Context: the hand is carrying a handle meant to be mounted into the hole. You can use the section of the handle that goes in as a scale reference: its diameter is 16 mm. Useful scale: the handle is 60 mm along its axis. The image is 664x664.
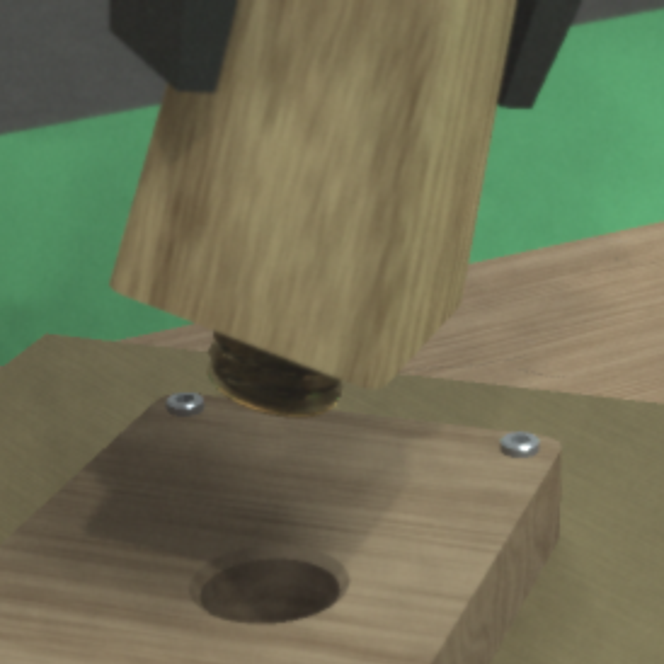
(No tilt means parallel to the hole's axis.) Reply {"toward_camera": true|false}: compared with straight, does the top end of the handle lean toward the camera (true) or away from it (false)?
{"toward_camera": true}
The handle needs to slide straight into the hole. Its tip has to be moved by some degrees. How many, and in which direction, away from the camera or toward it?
4 degrees, toward the camera.
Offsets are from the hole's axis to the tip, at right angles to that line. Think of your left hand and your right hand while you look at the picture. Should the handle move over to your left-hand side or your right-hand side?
It should move over to the left-hand side.
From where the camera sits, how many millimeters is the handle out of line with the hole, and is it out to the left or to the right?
2.0 mm, to the right
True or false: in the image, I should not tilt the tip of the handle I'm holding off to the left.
True
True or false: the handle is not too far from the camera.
True
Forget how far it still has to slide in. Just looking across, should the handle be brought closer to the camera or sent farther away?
farther away
